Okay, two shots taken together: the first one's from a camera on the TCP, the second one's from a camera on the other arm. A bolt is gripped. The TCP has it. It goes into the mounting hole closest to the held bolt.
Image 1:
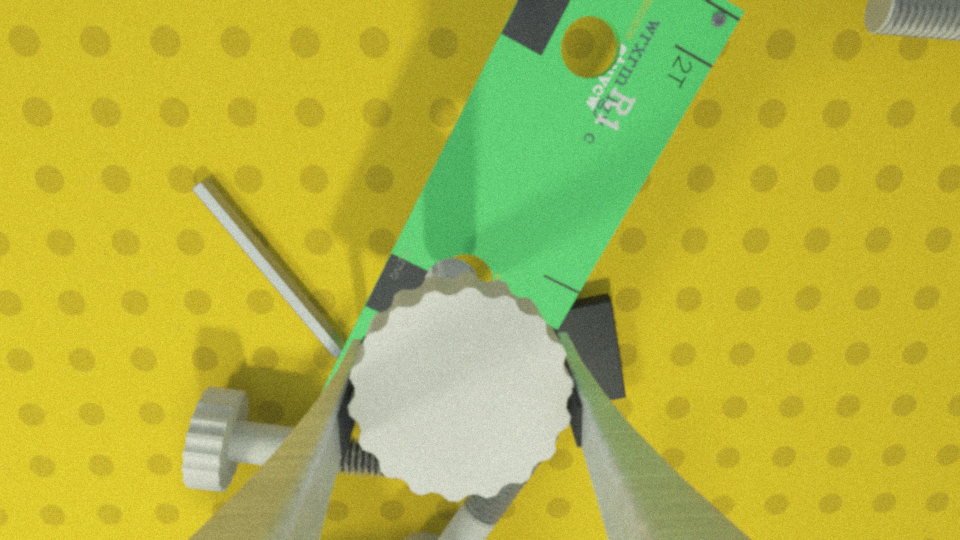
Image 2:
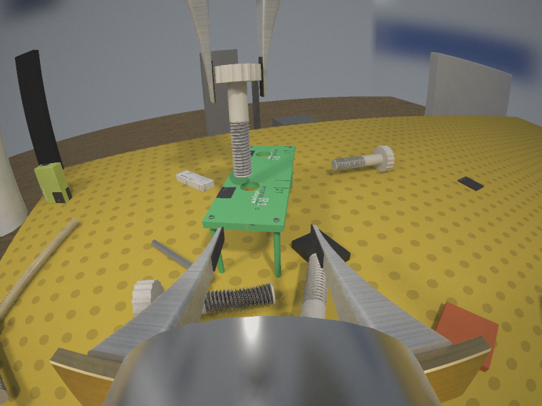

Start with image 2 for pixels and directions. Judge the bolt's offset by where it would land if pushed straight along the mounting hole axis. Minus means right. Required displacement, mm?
-4.9 mm
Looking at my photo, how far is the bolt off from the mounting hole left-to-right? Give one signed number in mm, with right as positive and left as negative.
-4.9 mm
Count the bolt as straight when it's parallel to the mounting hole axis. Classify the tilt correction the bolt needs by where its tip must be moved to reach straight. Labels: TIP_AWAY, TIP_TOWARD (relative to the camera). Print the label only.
TIP_AWAY
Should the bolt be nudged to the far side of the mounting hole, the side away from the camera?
No
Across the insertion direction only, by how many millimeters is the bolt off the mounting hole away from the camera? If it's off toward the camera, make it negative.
+1.6 mm
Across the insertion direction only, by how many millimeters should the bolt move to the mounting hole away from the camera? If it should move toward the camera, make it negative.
-1.6 mm
